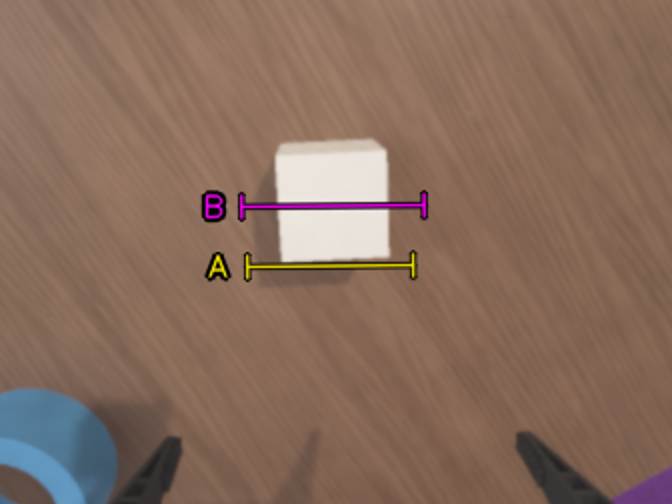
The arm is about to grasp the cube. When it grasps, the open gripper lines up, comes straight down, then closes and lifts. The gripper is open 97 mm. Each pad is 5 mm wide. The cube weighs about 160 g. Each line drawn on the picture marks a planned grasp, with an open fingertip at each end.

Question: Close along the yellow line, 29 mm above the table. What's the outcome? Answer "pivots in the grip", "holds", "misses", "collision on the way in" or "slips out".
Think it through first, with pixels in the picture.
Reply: Open fingertips: [247, 266] and [413, 265]
Way in: clear.
Between the pads: nothing. They close 10 mm to the side of it.
Answer: misses
